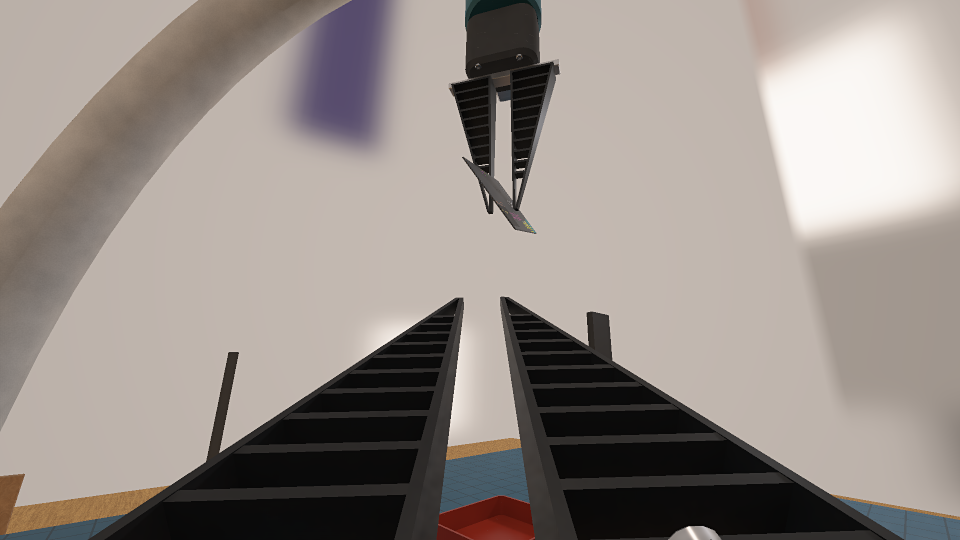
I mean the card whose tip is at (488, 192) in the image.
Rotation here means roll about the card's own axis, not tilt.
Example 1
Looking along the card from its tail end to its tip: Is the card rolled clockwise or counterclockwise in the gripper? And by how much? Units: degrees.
32 degrees clockwise

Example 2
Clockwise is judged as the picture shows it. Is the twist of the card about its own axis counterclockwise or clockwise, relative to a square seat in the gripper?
Counterclockwise

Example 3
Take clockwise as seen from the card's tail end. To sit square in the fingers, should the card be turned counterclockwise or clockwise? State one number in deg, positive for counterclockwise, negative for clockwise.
32
